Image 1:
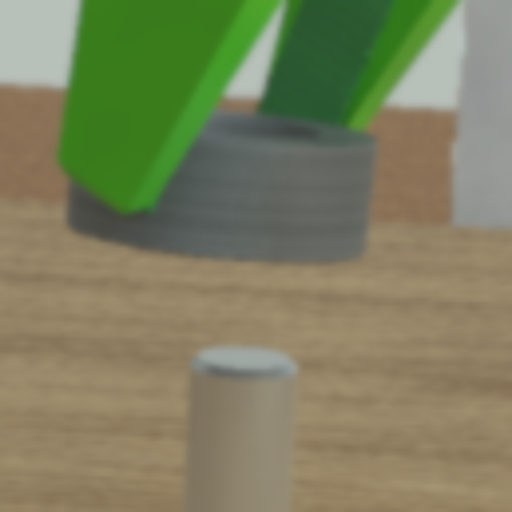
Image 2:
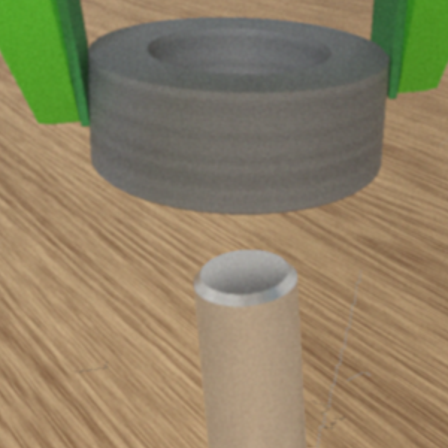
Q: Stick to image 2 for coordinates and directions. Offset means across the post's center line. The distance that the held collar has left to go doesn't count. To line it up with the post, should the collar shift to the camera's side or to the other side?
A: the camera's side

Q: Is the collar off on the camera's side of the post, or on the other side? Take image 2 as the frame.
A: the other side

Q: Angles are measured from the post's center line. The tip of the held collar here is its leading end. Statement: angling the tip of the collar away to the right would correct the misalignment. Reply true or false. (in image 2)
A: true
